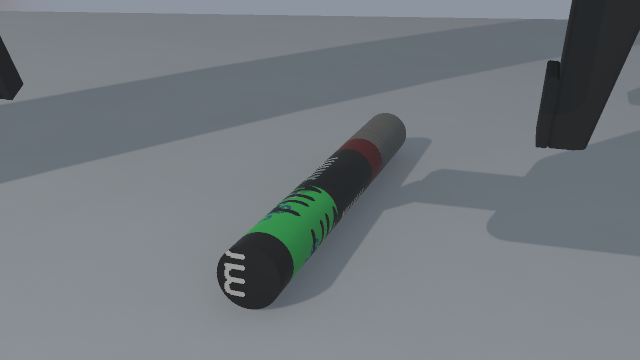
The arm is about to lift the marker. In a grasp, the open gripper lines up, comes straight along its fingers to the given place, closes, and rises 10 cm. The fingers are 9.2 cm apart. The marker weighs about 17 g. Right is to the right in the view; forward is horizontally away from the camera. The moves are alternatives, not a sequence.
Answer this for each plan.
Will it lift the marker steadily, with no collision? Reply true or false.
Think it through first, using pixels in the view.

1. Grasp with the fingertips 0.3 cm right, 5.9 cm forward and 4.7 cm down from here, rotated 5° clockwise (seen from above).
Open fingertips: (131, 210) and (459, 263)
Their height above the table: 0.8 cm
Way in: clear.
The fingers overlap it by 1.0 cm from their tips.
Width at the pads: 1.5 cm
Once gripped, the pads press on it head-on.
Weight: about 17 g
Center of mass: (335, 186)
The pads can hold that.
Answer: true

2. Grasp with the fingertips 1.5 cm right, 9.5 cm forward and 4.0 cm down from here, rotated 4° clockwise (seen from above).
Open fingertips: (194, 152) and (484, 189)
Their height above the table: 1.5 cm
Way in: clear.
The fingers overlap it by 0.2 cm from their tips.
They meet a corner or a slope.
That's too steep for friction to hold.
Answer: false

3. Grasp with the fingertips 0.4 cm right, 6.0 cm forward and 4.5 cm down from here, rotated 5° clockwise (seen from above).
Open fingertips: (134, 202) and (462, 253)
Their height above the table: 1.0 cm
Way in: clear.
The fingers overlap it by 0.8 cm from their tips.
Width at the pads: 1.4 cm
Once gripped, the pads press on it about 15° from head-on.
Weight: about 17 g
Center of mass: (335, 186)
The pads can hold that.
Answer: true
